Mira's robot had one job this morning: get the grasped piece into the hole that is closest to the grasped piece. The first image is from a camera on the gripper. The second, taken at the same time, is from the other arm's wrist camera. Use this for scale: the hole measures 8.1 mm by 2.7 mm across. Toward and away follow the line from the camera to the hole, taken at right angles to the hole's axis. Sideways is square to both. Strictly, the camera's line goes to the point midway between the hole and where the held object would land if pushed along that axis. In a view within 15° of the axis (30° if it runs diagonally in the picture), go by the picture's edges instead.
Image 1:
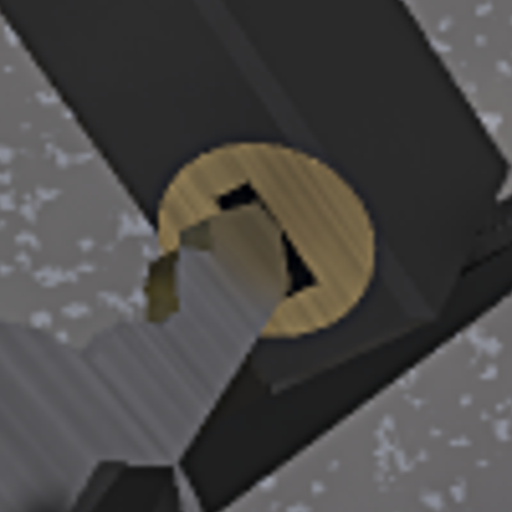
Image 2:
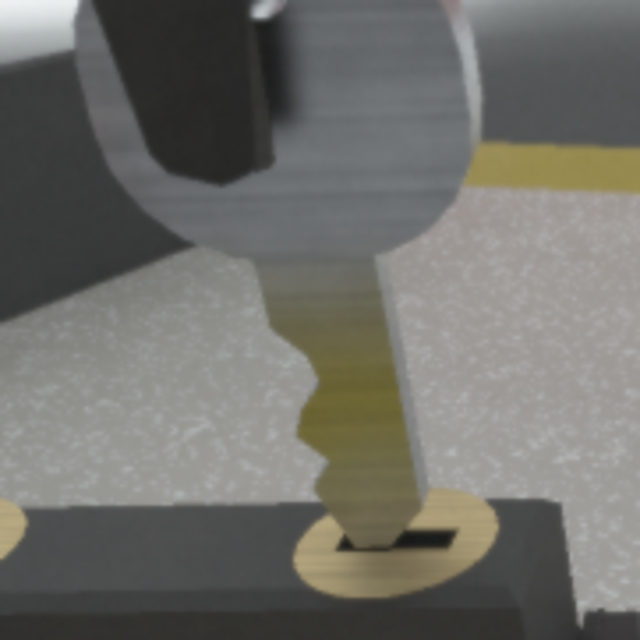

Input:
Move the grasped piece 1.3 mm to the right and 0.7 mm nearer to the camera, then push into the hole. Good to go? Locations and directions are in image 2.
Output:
Not yet. Tilt the grasped piece's rear end 4° further from the camera, pivoting on its tip. Twist it 3° clockwise, as seen from its rear end. Then make that move, and push it straight in.
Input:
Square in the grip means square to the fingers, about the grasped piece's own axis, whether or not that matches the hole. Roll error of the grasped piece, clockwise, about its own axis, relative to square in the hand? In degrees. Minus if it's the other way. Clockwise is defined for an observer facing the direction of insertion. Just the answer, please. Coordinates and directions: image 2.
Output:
-28
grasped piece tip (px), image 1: [254, 223]
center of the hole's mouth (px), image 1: [266, 240]
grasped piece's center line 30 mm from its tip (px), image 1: [60, 503]
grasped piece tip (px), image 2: [376, 536]
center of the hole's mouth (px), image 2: [397, 540]
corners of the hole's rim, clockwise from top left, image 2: [346, 530], [459, 528], [449, 550], [333, 552]
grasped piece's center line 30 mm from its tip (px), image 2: [295, 141]
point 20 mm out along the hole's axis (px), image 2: [346, 278]
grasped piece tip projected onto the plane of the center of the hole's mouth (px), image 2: [377, 539]
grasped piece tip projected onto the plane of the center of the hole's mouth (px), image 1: [255, 221]
